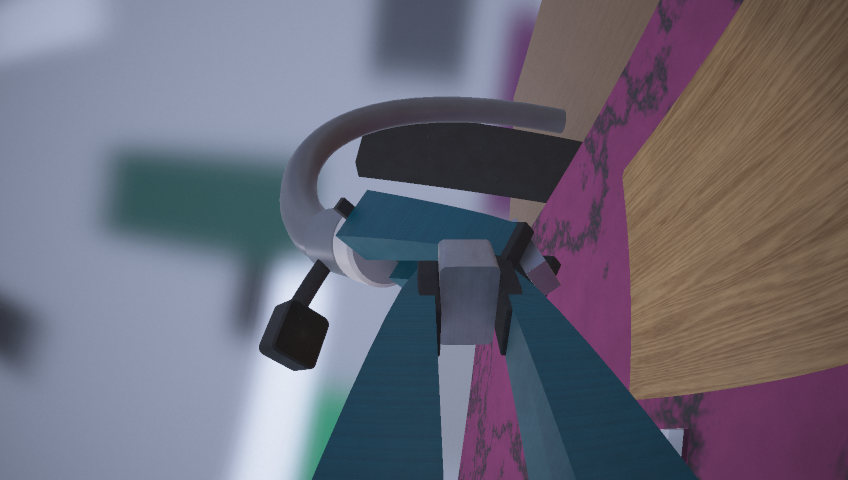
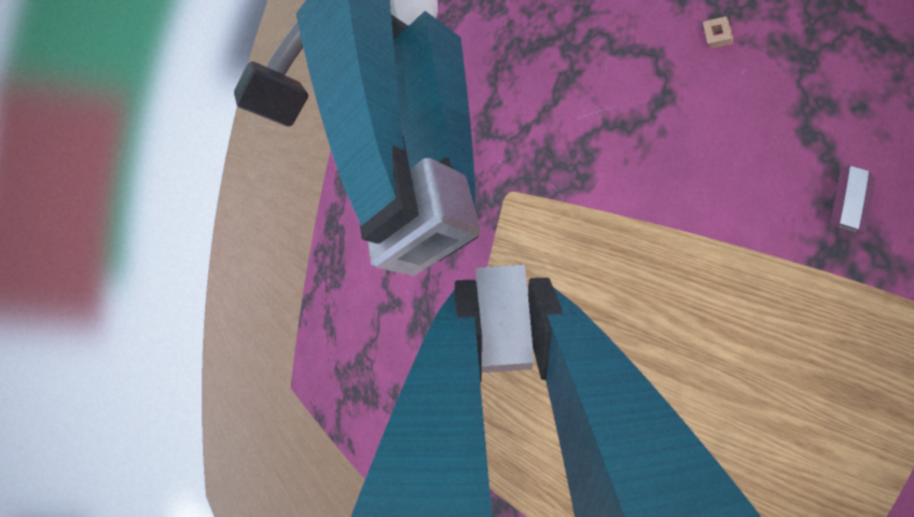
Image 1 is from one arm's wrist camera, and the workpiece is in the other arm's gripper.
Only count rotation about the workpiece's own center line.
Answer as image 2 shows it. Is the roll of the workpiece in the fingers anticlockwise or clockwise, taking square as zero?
Anticlockwise
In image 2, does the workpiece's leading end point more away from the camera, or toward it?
Away
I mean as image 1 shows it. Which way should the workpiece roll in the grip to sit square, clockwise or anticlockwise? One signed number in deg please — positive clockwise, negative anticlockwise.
-6
